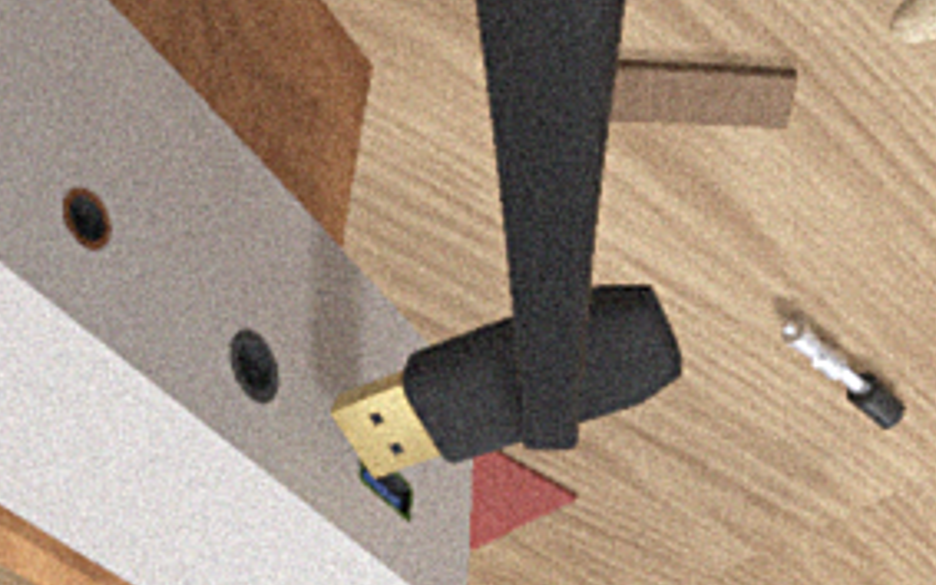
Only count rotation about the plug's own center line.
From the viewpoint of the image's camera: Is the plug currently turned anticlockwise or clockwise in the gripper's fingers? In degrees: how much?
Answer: clockwise, 21°
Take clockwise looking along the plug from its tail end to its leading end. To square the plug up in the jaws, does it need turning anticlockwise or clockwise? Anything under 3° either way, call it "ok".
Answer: anticlockwise
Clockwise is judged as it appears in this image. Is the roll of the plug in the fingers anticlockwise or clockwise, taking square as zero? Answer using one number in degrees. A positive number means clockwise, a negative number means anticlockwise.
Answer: 21
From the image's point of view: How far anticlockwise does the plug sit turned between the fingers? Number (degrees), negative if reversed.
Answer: -21
